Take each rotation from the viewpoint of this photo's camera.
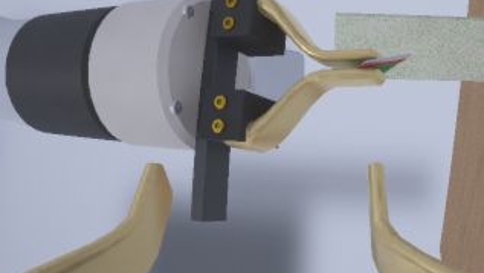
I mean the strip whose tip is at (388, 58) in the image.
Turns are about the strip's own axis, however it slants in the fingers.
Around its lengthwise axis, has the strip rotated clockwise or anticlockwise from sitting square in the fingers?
anticlockwise
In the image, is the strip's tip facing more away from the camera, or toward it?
toward
